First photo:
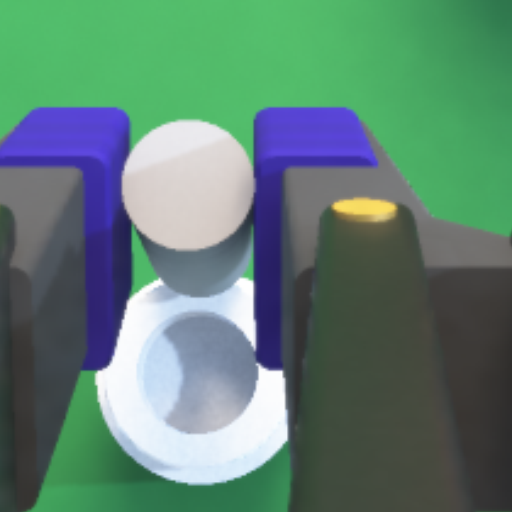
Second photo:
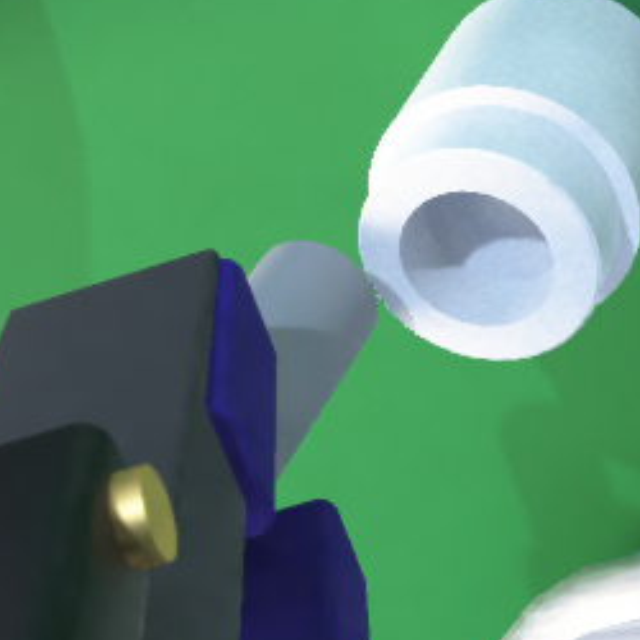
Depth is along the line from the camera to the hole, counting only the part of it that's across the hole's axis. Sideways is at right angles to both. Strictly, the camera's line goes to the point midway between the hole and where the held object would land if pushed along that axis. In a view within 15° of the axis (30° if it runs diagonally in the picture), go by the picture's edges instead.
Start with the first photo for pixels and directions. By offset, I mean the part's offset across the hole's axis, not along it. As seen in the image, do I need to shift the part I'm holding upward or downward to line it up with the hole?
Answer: downward

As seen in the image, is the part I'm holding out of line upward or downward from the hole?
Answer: upward

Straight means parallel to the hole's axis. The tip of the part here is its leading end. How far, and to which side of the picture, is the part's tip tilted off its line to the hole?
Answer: 1.8° to the left

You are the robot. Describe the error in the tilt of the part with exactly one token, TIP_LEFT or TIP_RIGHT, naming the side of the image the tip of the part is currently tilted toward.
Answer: TIP_LEFT
